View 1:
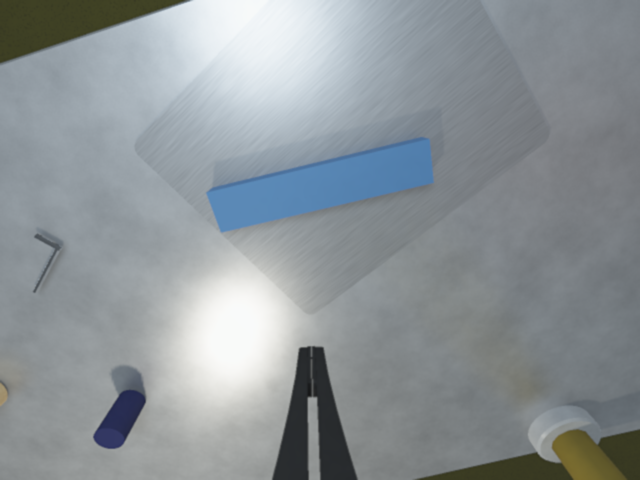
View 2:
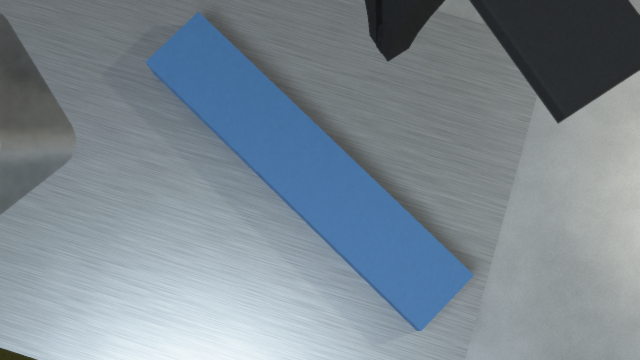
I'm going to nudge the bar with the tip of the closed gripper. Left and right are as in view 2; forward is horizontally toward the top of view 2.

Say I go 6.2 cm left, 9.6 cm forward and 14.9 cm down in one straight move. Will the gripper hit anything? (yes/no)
no
